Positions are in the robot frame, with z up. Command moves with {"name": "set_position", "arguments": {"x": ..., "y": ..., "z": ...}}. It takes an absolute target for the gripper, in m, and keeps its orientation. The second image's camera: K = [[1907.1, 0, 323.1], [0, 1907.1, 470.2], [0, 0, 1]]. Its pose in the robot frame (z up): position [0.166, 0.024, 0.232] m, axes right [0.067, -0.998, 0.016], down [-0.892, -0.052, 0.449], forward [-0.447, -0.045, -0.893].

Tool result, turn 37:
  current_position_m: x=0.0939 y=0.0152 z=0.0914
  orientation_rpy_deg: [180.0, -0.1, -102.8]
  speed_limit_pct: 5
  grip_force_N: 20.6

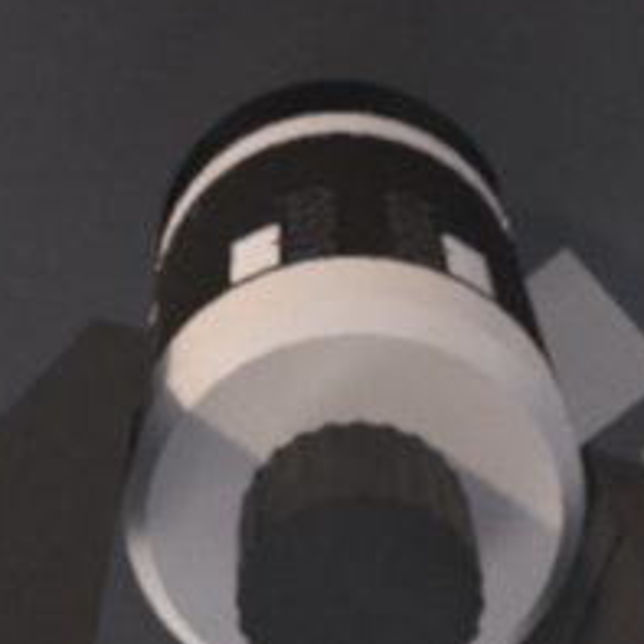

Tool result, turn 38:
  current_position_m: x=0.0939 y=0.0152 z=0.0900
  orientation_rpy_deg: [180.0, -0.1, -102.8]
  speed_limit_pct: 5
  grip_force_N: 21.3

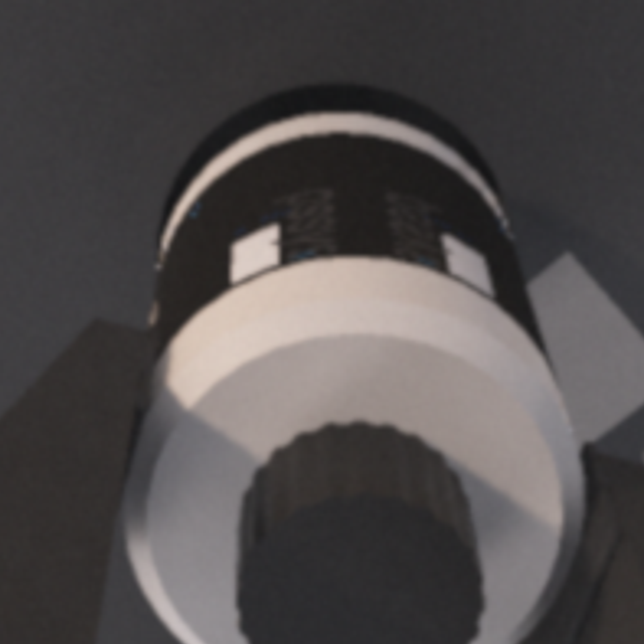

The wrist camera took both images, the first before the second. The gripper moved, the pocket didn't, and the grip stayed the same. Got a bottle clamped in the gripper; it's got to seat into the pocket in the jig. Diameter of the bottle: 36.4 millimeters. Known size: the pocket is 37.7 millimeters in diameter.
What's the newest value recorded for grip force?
21.3 N
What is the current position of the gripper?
x=0.0939 y=0.0152 z=0.0900
